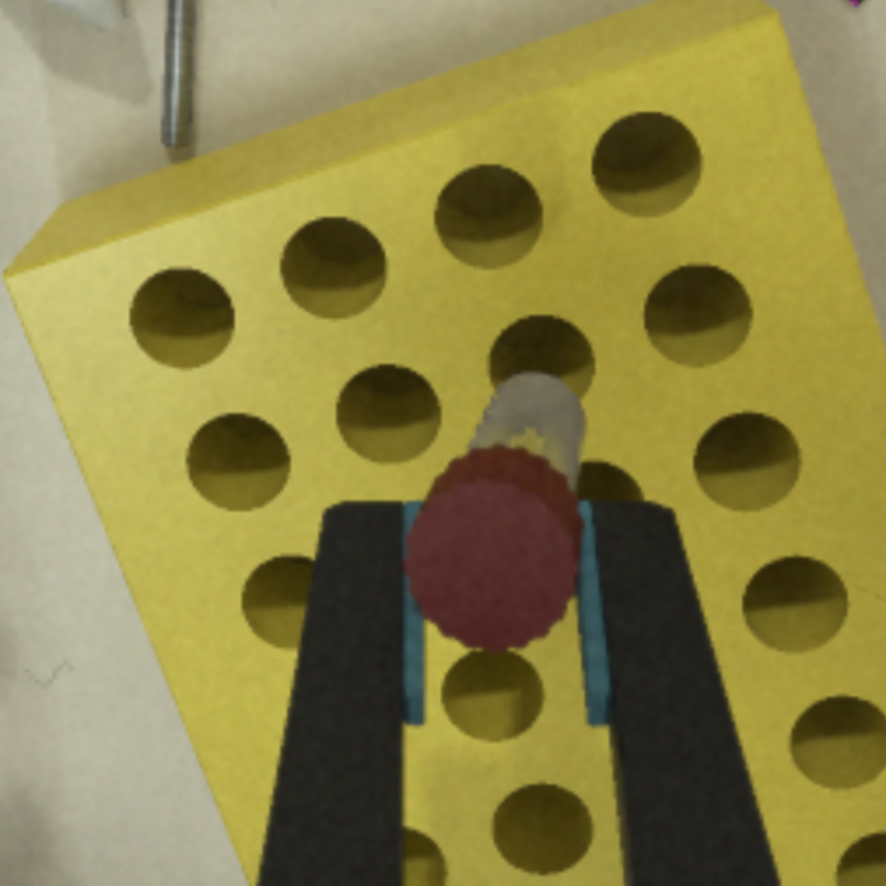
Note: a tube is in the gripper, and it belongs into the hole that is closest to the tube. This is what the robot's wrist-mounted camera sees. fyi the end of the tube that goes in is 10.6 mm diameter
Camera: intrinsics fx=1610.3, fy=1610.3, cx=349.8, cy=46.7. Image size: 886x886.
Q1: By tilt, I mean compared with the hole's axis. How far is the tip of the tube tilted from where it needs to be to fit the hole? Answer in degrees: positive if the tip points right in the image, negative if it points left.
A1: +6°
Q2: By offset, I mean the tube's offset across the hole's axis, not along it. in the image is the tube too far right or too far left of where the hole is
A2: too far left
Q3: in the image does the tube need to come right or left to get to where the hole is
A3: right
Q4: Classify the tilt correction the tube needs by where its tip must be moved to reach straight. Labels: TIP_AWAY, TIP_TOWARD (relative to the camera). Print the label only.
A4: TIP_TOWARD
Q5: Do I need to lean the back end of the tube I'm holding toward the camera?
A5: No.
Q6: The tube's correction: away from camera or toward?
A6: Toward the camera.
